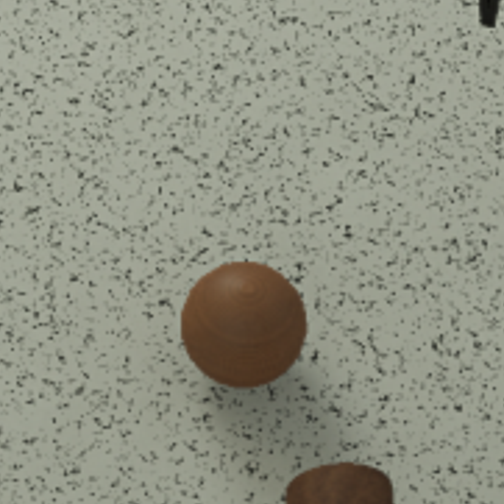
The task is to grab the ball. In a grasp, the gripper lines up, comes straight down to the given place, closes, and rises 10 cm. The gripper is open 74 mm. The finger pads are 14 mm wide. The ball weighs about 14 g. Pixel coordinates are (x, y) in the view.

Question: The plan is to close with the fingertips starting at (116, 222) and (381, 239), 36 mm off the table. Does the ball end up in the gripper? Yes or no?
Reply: No
